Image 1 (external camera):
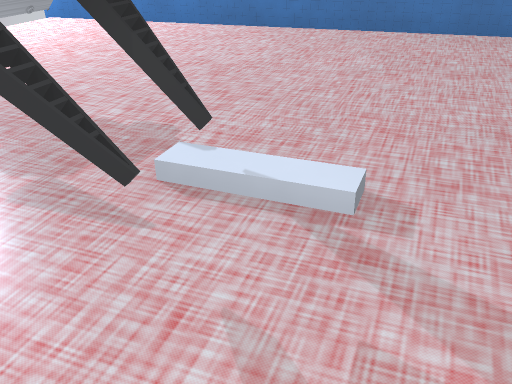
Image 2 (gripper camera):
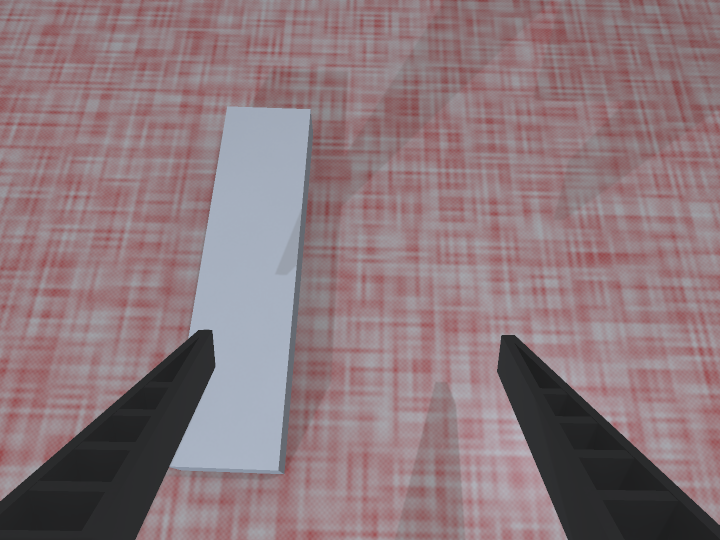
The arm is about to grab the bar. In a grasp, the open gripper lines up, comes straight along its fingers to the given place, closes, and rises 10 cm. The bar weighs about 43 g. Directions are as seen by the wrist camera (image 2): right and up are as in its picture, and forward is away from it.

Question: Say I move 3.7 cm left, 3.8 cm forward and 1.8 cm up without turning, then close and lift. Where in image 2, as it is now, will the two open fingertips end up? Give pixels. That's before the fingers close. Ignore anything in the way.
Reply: [131, 276] and [355, 280]

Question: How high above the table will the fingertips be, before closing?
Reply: 0.5 cm

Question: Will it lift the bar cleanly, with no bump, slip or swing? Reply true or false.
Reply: true

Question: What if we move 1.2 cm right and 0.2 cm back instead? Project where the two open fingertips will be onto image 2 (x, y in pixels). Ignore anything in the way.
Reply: [261, 349] and [550, 354]

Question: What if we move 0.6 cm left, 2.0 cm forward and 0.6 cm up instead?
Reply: [210, 318] and [459, 323]

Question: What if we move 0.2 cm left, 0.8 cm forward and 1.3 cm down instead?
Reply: [212, 391] and [482, 395]
